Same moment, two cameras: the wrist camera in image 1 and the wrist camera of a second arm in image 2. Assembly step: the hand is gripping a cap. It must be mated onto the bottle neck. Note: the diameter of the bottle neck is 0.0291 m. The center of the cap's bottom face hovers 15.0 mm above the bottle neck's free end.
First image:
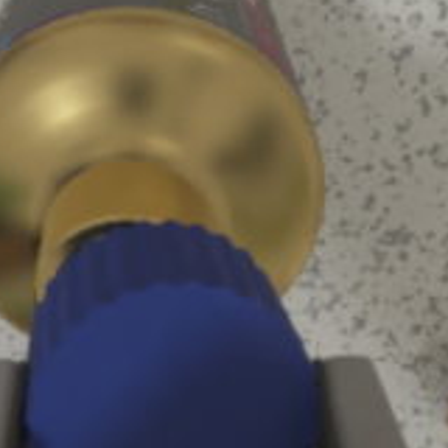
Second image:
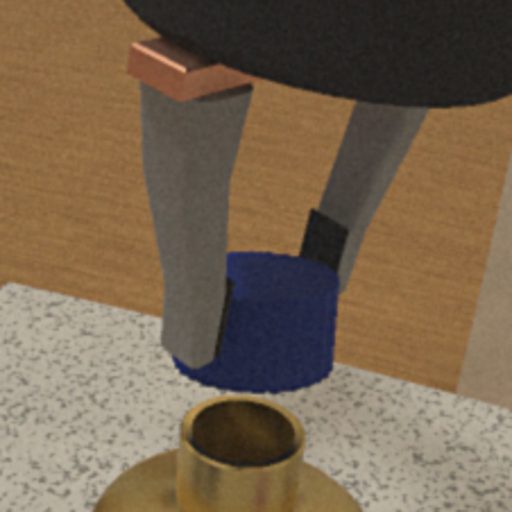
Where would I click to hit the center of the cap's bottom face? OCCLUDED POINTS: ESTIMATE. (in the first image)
[157, 342]

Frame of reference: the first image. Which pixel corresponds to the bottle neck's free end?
[126, 300]

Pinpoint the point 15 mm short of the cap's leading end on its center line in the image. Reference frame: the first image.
[170, 398]

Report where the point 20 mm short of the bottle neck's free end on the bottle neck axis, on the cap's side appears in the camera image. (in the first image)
[123, 385]

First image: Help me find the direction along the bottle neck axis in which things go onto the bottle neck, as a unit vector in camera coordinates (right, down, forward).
[0.00, -0.29, 0.96]

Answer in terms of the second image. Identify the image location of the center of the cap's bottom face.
[253, 361]

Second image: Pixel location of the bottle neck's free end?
[243, 429]

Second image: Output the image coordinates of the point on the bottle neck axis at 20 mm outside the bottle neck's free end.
[251, 356]

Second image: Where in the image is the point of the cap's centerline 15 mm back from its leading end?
[255, 298]

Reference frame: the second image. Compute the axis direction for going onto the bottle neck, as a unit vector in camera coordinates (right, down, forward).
[-0.08, 0.76, 0.64]

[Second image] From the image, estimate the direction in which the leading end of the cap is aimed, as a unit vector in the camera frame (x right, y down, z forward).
[-0.04, 0.87, 0.50]

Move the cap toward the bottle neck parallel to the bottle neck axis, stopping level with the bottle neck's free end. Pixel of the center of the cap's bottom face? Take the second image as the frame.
[247, 415]

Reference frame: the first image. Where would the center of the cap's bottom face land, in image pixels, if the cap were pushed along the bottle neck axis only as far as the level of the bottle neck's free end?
[157, 282]

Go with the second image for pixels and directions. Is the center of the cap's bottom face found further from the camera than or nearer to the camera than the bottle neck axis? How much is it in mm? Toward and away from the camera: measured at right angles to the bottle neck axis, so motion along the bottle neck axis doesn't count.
Further, 6 mm

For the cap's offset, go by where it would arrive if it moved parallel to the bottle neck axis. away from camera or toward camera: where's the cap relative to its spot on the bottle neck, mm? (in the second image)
away from camera, 6 mm

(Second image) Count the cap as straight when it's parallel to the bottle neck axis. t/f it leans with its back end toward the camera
false

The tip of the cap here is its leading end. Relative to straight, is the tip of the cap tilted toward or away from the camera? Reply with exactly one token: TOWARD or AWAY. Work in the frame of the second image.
TOWARD

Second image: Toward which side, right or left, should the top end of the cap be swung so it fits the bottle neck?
right

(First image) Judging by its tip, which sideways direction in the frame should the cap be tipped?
Right

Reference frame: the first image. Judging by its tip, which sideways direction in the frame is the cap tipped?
Left
